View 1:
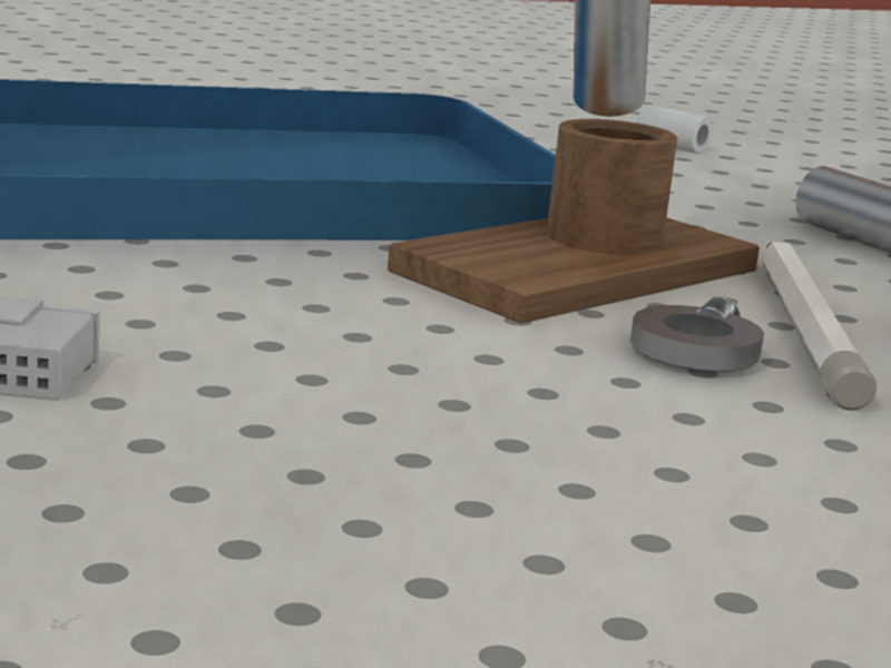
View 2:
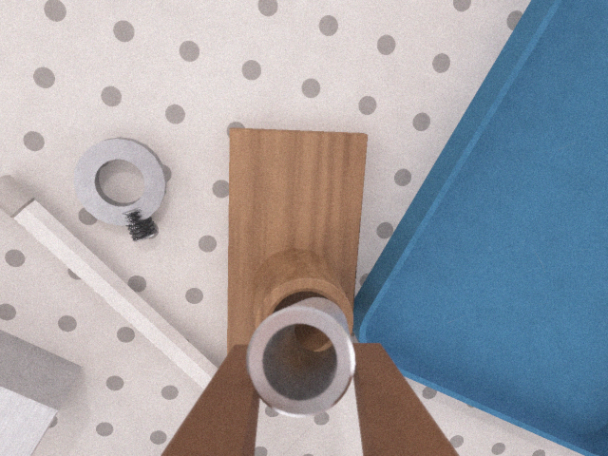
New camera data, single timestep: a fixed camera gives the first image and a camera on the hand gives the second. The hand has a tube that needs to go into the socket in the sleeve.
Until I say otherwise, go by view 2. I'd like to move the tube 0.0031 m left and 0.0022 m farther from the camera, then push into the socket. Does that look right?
No. Tilt the tube's tail end 4 degrees right and 25 degrees farther from the camera, pivoting on its tip. Then make that move, and slide it straight in.
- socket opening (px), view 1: (618, 130)
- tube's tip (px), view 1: (609, 96)
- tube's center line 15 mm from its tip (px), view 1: (610, 49)
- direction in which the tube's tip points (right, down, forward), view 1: [0.04, 0.74, 0.67]
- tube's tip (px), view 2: (316, 329)
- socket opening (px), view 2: (305, 324)
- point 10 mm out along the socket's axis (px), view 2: (309, 339)
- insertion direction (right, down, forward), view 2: [-0.13, -0.27, 0.95]
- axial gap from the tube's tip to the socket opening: 0.0093 m
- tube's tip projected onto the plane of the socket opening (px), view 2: (312, 316)
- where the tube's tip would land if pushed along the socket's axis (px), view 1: (605, 129)
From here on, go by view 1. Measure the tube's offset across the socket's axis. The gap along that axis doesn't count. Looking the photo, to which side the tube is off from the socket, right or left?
Left
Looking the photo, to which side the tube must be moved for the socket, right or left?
Right
